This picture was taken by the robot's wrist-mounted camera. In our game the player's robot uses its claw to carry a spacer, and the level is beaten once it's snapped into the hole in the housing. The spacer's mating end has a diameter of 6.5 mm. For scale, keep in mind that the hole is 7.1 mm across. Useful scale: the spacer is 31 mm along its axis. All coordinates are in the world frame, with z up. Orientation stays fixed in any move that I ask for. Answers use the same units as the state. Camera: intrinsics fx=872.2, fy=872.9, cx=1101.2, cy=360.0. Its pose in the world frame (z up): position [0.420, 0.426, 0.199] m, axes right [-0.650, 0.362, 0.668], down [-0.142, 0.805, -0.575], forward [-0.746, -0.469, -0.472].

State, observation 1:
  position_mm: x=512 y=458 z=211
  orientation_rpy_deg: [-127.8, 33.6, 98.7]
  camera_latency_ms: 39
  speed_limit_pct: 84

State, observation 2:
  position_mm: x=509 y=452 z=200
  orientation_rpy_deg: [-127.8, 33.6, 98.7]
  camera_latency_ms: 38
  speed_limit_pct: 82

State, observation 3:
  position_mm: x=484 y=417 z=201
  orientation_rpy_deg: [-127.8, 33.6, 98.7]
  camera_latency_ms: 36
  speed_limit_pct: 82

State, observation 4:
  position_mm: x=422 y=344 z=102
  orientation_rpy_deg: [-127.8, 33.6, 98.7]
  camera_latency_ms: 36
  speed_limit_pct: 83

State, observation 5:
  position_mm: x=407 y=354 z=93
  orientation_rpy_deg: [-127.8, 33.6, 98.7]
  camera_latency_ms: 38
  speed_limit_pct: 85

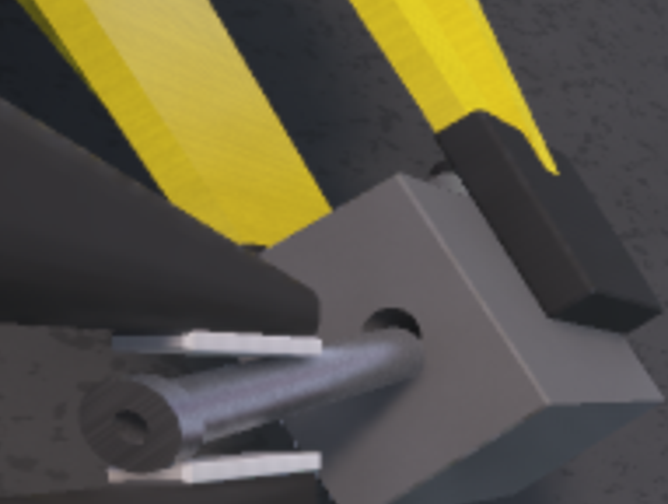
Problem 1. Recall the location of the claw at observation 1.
x=512 y=458 z=211
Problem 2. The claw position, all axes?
x=407 y=354 z=93
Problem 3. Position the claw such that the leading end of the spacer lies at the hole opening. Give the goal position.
x=408 y=350 z=92
